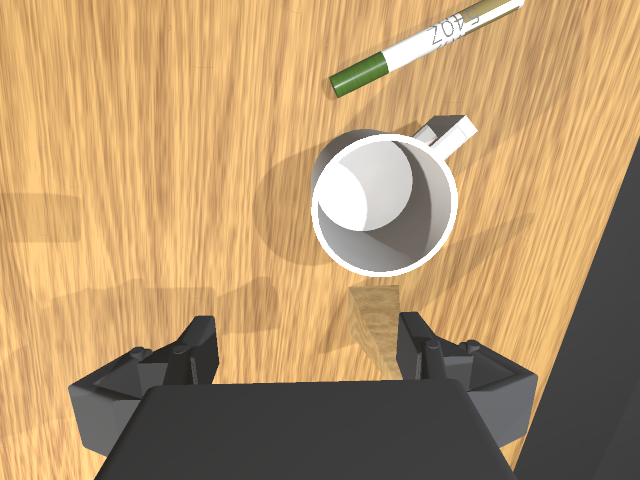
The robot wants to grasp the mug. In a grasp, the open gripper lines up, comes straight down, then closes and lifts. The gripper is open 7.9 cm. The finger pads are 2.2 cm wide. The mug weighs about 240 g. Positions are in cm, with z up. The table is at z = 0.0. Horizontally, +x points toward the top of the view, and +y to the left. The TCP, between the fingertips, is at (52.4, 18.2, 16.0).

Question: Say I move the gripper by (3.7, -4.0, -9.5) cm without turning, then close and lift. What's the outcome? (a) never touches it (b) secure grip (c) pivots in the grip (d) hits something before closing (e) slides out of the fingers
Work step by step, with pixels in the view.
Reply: Open fingertips: (308, 207) and (428, 205)
Their height above the table: 6.5 cm
Way in: a finger hits the mug at (450, 195).
Answer: d

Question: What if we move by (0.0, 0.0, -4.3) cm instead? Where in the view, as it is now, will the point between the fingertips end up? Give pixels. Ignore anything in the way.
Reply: (308, 294)

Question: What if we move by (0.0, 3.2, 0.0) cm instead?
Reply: (234, 339)
